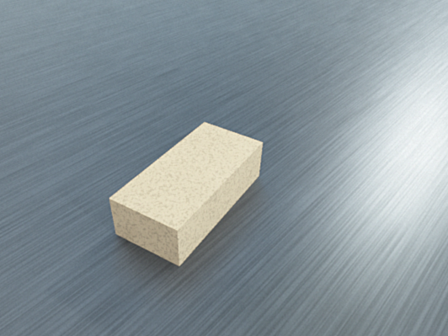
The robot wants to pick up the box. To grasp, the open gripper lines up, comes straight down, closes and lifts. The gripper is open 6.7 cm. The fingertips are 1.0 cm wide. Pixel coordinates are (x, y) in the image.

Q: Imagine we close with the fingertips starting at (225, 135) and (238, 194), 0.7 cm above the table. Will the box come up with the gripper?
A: No.
